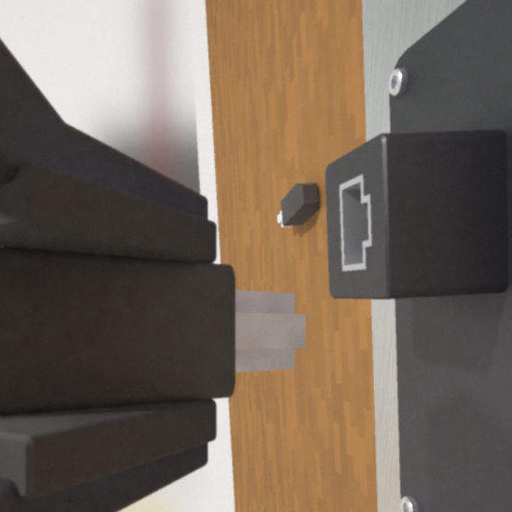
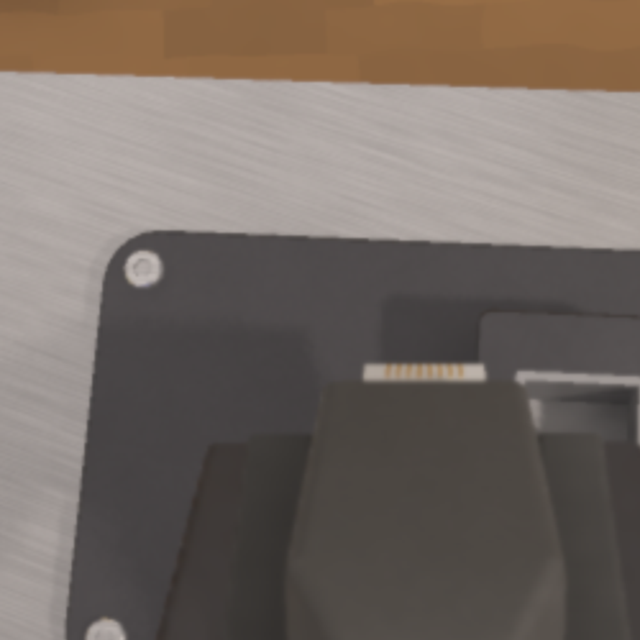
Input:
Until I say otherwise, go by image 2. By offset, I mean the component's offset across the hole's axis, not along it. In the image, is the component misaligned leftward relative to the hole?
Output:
Yes

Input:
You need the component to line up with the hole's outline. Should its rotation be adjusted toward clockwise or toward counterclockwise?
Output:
It should be adjusted toward clockwise.

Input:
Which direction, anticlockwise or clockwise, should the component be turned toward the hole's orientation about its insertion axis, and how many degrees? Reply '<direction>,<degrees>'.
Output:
clockwise,3

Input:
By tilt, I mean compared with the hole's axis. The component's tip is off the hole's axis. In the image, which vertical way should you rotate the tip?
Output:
Down

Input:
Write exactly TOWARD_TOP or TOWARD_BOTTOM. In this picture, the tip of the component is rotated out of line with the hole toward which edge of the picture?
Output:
TOWARD_TOP

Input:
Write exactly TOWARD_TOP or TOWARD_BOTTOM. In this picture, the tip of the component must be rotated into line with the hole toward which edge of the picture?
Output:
TOWARD_BOTTOM

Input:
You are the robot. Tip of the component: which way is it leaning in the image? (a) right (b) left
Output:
b

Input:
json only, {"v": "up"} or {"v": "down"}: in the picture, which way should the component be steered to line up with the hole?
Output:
{"v": "down"}
